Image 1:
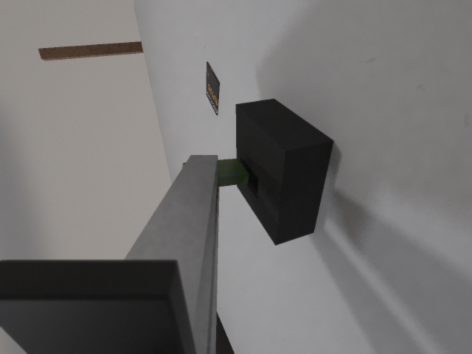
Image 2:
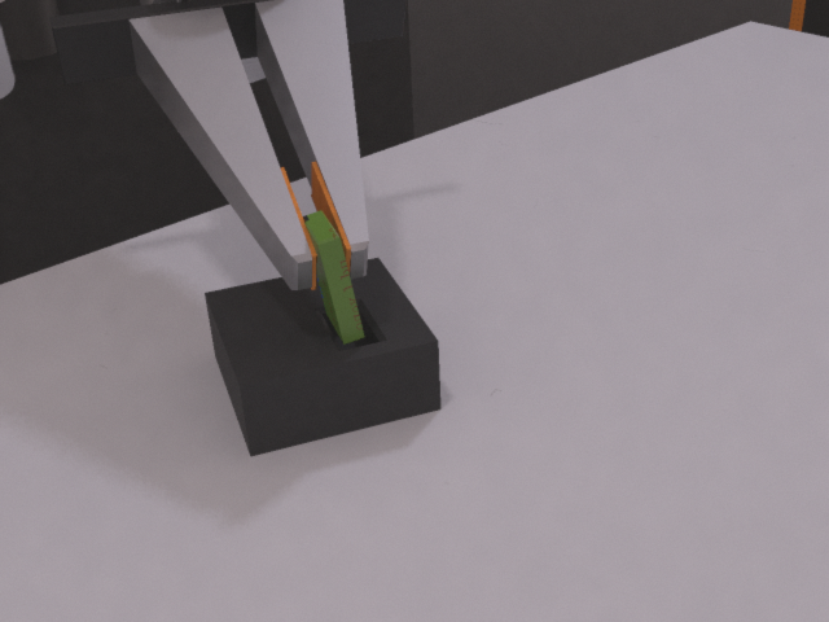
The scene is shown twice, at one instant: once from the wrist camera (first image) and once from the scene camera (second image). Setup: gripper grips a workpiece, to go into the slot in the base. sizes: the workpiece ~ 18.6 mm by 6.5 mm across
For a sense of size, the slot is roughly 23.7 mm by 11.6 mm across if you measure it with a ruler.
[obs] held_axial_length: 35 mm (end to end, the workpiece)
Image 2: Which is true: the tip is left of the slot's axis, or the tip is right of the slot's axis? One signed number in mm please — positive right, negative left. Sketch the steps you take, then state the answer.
Tip at [345, 326], slot at [349, 323]
Gap along the axis ≈ 1.8 mm
Pushed straight in, it lands at [346, 331]
Its miss has a component of 4.6 px left
Scale that way ≈ 3.33 px/mm
Offset = 4.6 / 3.33 = 1.4 mm
=> -1.4
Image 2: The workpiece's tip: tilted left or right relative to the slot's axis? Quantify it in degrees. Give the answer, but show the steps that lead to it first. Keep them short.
Tip at [345, 326]
30 mm back along its center line: [323, 240]
If it were straight, that would be at [337, 236]
The difference has a component of 14.2 px left
At about 3.54 px/mm, that's 14.2 / 3.54 = 4.0 mm
Its back end leans asin(4.0 / 30) = 8° that way, so its tip points right
=> Right, 8°
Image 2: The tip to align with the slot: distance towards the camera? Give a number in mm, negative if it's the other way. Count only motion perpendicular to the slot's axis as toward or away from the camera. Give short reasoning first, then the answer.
Image 2: tip at [345, 326], slot at [349, 323]
Image 1: tip at [243, 170], slot at [248, 176]
Let g be the gap along the axis, d the offset away from image 2's camera, and s the offset to the right in image 2
s ≈ -1.4 mm
In image 2 it looks -0.8 mm out along the axis: 0.86 g + 0.52 d = -0.8
In image 1 it looks -4.3 mm across the axis (down is positive): 0.78 d + 0.62 s = -4.3
Solving: g = 1.7 mm, d = -4.4 mm
=> -4.4
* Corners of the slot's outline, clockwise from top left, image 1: [240, 158], [257, 179], [256, 195], [240, 174]
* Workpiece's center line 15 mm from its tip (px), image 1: [219, 172]
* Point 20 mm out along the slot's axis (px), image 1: [216, 184]
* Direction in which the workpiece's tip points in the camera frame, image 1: [0.92, -0.10, 0.38]
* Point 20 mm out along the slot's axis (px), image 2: [344, 265]
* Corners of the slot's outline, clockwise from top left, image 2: [321, 309], [357, 301], [380, 338], [342, 347]
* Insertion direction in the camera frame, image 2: [0.04, 0.86, 0.51]
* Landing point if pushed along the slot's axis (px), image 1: [245, 169]
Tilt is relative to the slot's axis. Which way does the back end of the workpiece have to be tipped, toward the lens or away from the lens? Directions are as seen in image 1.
Away from the lens
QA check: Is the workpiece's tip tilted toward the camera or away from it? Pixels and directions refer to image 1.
The tip is tilted 4° away from the camera.
